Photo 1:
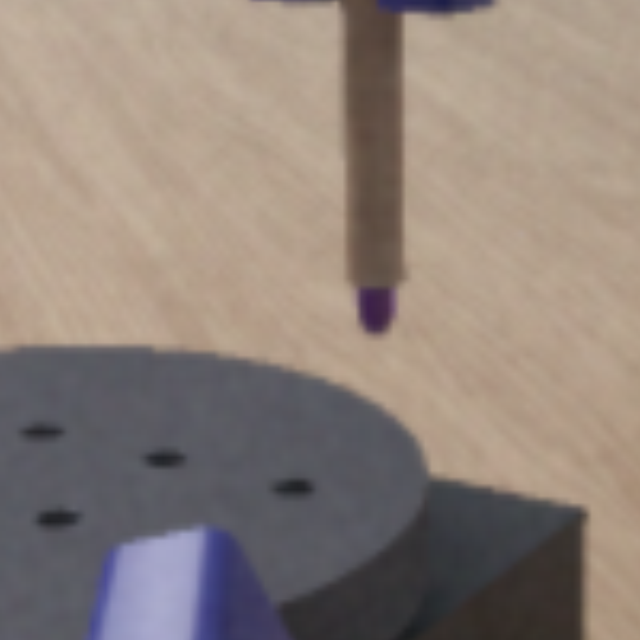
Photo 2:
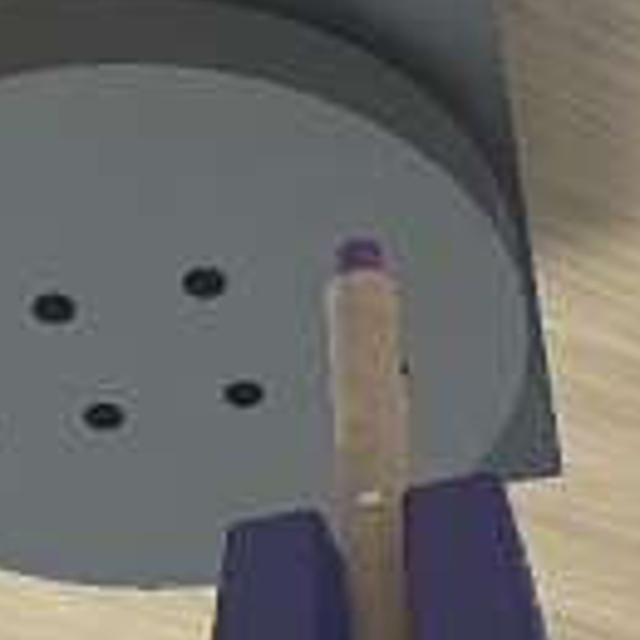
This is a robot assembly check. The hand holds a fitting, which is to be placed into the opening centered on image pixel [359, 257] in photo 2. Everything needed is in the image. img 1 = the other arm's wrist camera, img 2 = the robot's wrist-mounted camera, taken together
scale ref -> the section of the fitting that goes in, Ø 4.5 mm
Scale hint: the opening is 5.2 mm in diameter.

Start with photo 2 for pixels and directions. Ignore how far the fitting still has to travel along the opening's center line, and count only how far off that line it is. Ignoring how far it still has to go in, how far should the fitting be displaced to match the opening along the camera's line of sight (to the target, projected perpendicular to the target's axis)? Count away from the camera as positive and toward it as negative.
+15.5 mm
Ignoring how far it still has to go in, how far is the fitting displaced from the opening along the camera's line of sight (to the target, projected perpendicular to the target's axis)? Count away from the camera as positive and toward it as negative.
-15.5 mm
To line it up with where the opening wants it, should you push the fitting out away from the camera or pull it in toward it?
Push out
